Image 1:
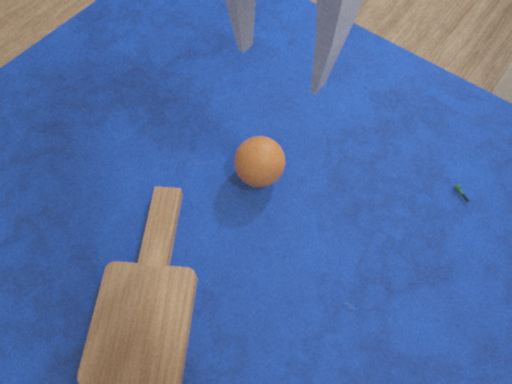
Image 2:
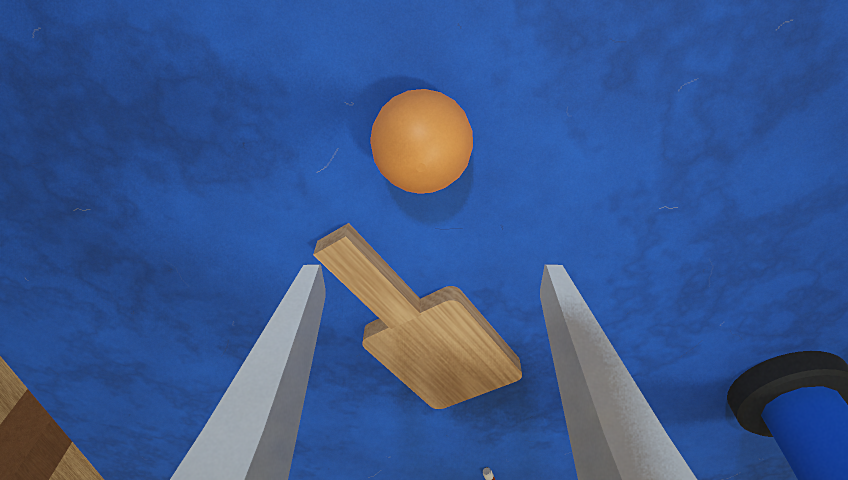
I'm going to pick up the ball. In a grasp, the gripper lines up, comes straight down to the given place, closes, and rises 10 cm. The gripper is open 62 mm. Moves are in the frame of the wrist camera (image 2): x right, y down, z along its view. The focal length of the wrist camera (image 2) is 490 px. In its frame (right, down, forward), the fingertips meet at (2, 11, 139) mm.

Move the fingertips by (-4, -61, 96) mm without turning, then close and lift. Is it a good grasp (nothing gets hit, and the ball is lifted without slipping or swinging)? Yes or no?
Yes

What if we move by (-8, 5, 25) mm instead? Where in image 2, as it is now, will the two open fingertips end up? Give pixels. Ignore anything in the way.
(313, 288) and (499, 288)
